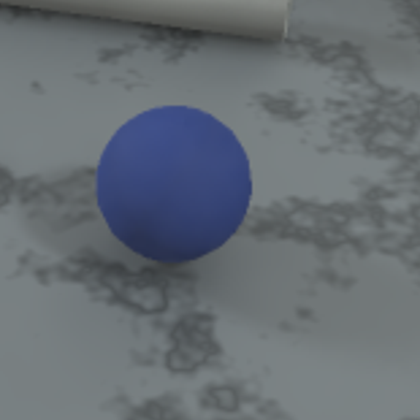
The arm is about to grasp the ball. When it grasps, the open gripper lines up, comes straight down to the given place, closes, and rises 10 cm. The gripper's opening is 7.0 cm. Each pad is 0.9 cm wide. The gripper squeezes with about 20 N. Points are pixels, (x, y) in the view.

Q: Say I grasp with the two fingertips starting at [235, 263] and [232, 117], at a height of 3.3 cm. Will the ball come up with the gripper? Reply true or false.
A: false
